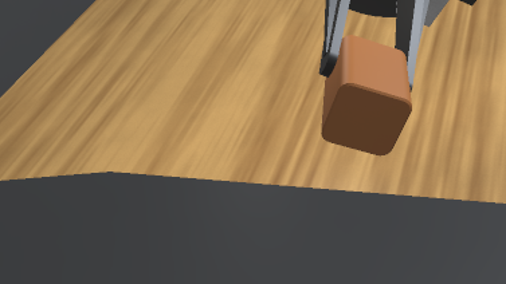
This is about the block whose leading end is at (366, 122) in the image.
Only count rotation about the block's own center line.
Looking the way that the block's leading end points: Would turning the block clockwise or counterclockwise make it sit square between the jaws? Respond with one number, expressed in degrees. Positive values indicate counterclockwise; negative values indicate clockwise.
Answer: +5
